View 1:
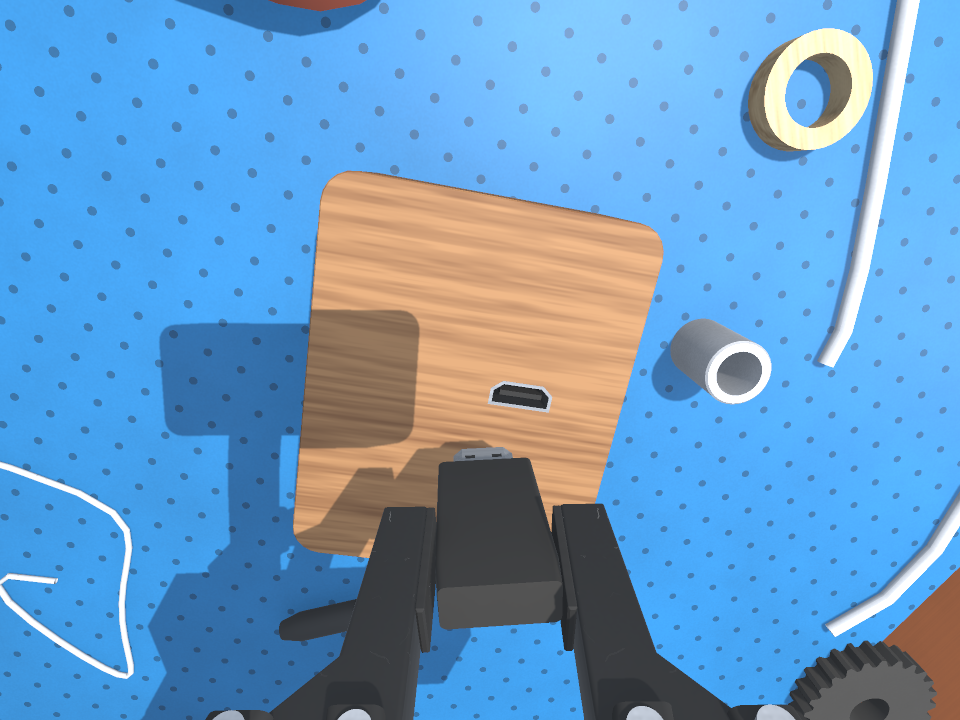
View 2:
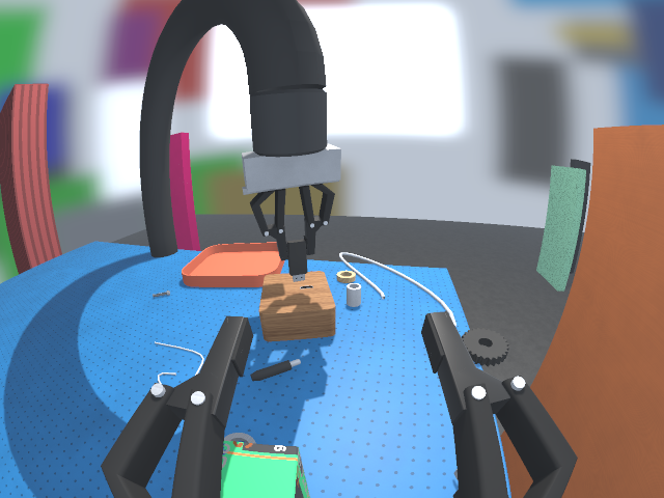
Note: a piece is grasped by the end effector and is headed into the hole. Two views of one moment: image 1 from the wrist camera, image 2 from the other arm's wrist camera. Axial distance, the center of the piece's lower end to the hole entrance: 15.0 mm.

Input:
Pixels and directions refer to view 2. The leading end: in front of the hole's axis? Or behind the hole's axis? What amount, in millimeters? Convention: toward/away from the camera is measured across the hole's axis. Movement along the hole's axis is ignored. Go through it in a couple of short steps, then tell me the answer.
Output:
View 2: leading end at (298, 280), hole at (306, 287)
View 1: leading end at (482, 455), hole at (521, 396)
Let g be the gap along the axis, d the offset away from view 2's camera, and s the offset to the right in view 2
s ≈ -8.8 mm
In view 2 it looks 8.4 mm out along the axis: 0.89 g + 0.45 d + 0.01 s = 8.4
In view 1 it looks 10.7 mm out along the axis: 0.4 g - 0.79 d + 0.46 s = 10.7
Solving: g = 15.1 mm, d = -11.0 mm
Answer: in front, 11.0 mm
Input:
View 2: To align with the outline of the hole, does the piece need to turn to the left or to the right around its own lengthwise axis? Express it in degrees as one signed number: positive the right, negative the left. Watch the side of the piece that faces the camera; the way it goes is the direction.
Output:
-12
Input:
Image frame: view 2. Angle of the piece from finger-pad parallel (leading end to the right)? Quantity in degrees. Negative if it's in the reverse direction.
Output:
-4
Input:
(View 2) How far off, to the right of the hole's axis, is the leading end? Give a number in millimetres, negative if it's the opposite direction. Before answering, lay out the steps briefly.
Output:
Leading end at (298, 280), hole at (306, 287)
Gap along the axis ≈ 15.0 mm
Pushed straight in, it lands at (299, 291)
Its miss has a component of 7.2 px to the left
Scale that way ≈ 0.83 px/mm
Offset = 7.2 / 0.83 = 8.7 mm
Answer: -8.7
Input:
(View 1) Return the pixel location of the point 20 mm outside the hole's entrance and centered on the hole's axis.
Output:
(532, 429)
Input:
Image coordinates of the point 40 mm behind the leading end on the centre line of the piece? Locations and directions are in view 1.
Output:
(496, 569)
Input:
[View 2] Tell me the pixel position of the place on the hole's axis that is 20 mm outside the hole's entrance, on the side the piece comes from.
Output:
(305, 272)
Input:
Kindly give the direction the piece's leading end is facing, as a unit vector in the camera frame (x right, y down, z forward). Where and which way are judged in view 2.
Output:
[0.02, 0.95, 0.31]
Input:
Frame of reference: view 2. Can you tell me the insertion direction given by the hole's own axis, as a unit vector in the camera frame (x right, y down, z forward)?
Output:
[0.02, 0.95, 0.31]
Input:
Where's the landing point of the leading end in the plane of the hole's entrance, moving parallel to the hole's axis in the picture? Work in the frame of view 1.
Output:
(479, 428)
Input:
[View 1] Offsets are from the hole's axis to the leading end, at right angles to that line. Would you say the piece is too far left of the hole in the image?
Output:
Yes
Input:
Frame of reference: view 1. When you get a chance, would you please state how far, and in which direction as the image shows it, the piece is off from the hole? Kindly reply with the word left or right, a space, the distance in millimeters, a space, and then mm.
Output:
left 12.5 mm
